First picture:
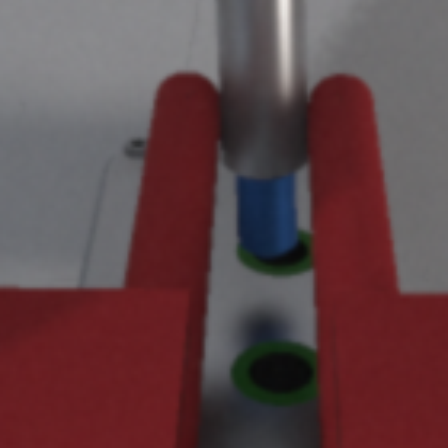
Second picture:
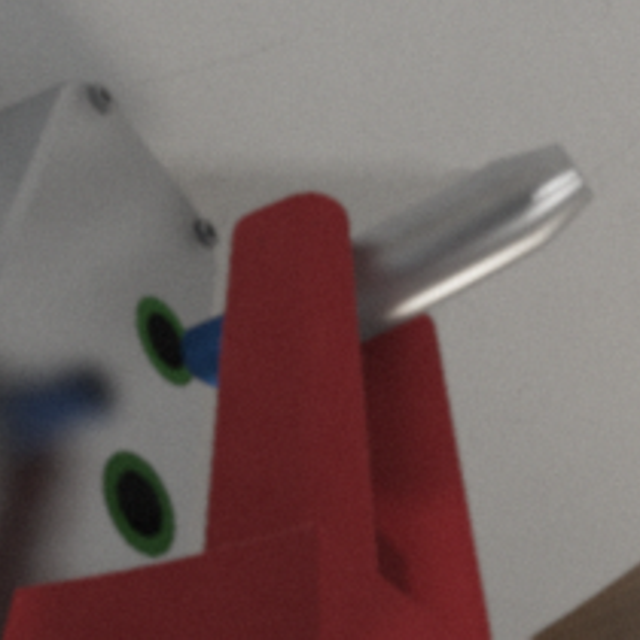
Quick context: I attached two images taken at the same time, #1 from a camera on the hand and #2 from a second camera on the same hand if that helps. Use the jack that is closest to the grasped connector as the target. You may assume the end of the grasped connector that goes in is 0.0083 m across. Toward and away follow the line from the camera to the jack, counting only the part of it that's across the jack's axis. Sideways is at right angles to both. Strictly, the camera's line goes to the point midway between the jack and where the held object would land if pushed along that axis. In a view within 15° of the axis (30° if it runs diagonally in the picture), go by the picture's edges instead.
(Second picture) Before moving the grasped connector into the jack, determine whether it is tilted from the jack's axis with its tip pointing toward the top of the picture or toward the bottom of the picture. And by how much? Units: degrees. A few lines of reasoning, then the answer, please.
Tip at (195, 361)
30 mm back along its center line: (422, 256)
If it were straight, that would be at (429, 269)
The difference has a component of 14.5 px toward the top of the picture
At about 8.54 px/mm, that's 14.5 / 8.54 = 1.7 mm
Its back end leans asin(1.7 / 30) = 3° that way, so its tip points toward the bottom of the picture
Answer: 3 degrees down
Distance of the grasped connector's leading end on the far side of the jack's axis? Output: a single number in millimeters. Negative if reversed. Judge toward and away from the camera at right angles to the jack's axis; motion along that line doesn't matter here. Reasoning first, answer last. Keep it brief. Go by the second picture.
The second picture: tip at (195, 361), jack at (165, 341)
The first picture: tip at (267, 246), jack at (280, 250)
Let g be the gap along the axis, d the offset away from the second picture's camera, and s the offset downward in the second picture
s ≈ 3.7 mm
In the second picture it looks 2.2 mm out along the axis: 0.89 g + 0.45 d - 0.01 s = 2.2
In the first picture it looks -1.8 mm across the axis (right is positive): 0.61 d + 0.8 s = -1.8
Solving: g = 6.5 mm, d = -7.8 mm
Answer: -7.8
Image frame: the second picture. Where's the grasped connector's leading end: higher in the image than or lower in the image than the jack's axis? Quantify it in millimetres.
3.7 mm lower
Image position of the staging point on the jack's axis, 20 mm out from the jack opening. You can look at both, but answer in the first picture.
(283, 132)
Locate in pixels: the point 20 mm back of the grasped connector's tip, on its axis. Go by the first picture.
(264, 118)
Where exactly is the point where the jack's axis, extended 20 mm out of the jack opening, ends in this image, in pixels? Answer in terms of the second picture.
(306, 289)
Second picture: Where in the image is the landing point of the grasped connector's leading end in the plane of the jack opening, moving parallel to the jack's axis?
(149, 375)
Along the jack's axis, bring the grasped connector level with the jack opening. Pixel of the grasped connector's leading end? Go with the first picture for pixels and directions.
(267, 283)
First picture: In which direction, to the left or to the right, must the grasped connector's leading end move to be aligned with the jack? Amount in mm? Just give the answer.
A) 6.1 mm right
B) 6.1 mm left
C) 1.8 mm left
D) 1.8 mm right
D
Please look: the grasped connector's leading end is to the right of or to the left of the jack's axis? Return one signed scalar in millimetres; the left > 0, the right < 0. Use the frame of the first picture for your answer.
1.8
